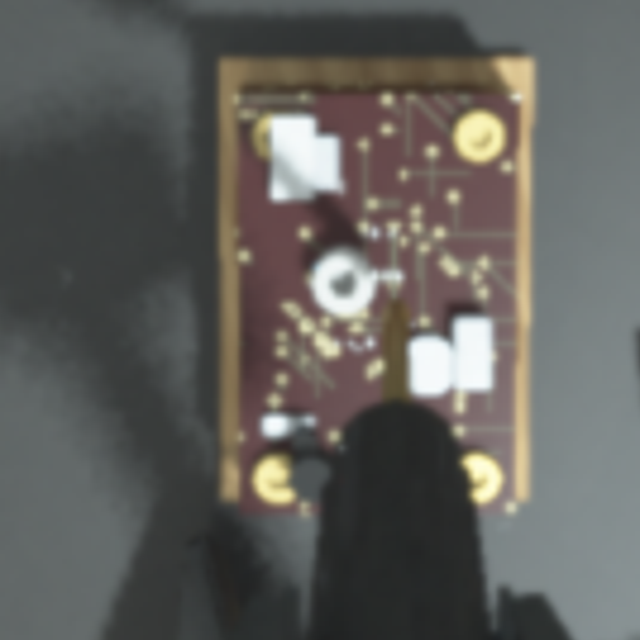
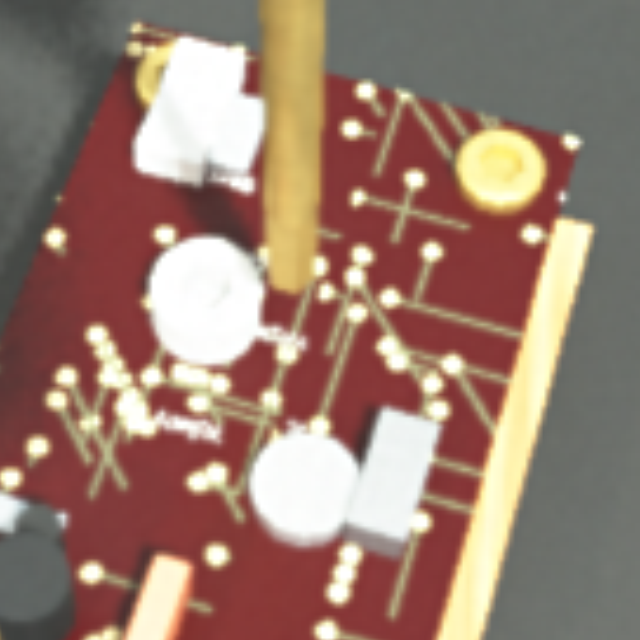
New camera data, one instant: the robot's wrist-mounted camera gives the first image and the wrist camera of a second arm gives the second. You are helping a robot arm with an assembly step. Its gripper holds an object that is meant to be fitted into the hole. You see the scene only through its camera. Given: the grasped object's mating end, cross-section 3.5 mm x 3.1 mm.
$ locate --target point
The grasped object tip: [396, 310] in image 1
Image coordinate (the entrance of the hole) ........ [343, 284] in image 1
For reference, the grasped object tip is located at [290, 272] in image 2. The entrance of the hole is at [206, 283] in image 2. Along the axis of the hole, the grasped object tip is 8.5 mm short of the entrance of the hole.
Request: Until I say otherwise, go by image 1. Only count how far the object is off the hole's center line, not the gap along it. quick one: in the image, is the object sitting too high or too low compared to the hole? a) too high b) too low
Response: b
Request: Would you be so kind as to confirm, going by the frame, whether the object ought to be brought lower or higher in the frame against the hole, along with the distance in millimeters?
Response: Higher, 1.9 mm
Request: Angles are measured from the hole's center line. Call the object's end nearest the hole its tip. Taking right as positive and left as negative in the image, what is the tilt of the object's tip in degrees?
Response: 2°
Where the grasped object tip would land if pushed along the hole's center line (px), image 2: [285, 329]
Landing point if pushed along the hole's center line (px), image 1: [394, 297]
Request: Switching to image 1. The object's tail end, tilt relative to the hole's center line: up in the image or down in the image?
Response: Down
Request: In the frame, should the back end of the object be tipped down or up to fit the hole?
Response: up
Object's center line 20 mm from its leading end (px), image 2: [291, 122]
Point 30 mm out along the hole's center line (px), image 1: [344, 332]
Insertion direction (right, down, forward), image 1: [-0.01, -0.12, 0.99]
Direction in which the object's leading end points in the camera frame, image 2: [0.03, 0.44, 0.90]
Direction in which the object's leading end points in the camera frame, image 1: [0.01, -0.17, 0.99]
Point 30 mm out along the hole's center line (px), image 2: [208, 43]
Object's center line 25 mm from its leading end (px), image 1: [396, 365]
